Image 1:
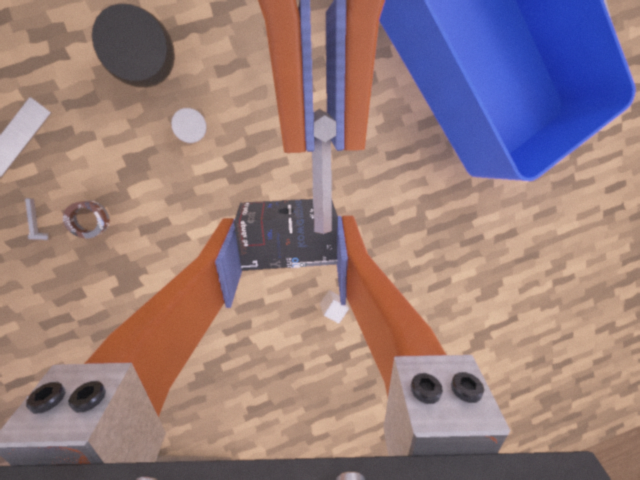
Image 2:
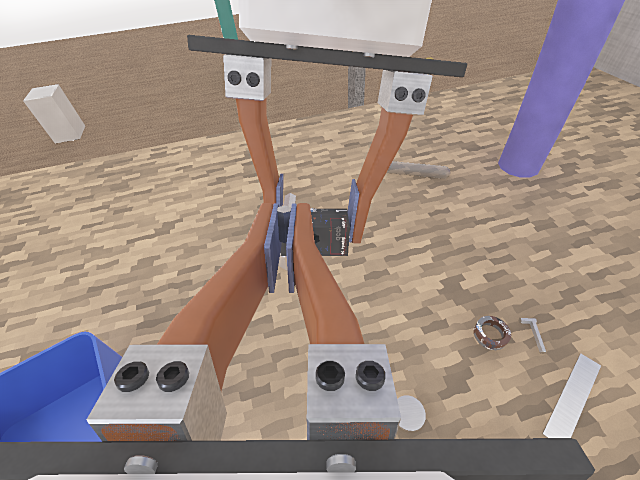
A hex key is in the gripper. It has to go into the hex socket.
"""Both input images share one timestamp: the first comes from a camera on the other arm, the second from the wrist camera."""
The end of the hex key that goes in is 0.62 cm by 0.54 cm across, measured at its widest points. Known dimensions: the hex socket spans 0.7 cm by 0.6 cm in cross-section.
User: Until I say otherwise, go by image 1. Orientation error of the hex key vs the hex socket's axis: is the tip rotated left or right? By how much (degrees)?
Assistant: 0 degrees
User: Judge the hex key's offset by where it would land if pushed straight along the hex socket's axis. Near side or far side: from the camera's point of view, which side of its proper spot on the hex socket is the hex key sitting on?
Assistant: Near side
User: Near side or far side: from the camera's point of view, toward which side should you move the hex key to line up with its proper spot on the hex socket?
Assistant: Far side
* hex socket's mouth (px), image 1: (286, 210)
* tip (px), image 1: (322, 230)
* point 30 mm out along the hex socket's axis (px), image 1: (280, 133)
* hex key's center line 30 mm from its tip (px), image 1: (320, 133)
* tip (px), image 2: (290, 198)
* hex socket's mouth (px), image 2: (314, 238)
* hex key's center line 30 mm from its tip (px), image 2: (286, 229)
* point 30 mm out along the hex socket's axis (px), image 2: (314, 272)
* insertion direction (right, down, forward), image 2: [-0.01, -0.56, 0.83]
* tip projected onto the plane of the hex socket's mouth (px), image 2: (291, 194)
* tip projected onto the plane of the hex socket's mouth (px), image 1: (322, 241)
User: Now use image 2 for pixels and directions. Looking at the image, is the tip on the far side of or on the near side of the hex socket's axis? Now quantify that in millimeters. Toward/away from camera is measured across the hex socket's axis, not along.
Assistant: near side, 26.6 mm
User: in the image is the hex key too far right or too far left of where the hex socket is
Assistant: too far left
